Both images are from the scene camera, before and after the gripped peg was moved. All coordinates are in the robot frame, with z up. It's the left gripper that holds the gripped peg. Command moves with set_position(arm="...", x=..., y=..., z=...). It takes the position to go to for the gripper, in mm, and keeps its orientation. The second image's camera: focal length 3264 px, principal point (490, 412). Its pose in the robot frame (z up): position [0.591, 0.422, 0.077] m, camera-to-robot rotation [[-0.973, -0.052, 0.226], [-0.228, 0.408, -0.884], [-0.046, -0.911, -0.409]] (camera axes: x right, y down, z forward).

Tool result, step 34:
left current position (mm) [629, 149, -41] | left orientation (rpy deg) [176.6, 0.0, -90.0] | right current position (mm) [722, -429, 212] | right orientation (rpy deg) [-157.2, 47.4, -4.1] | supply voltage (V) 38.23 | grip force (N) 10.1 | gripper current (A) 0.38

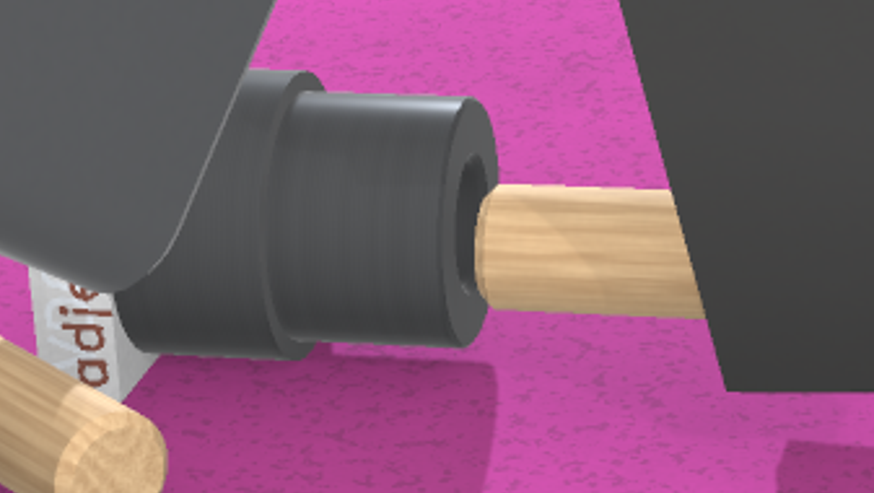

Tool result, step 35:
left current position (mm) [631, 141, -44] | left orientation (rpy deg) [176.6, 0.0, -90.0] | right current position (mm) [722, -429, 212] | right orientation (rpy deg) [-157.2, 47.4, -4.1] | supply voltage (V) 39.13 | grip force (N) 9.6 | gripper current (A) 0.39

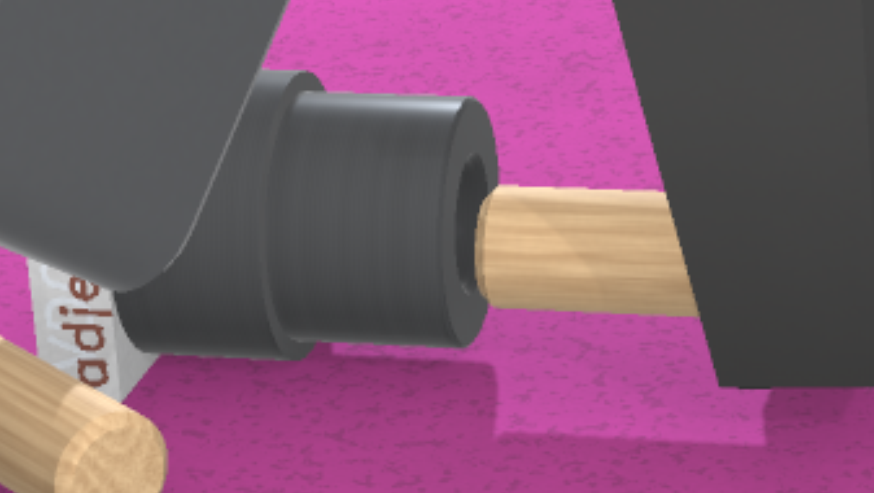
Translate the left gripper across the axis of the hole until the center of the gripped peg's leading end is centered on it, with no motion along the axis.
set_position(arm="left", x=631, y=137, z=-43)
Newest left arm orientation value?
[176.6, 0.0, -90.0]
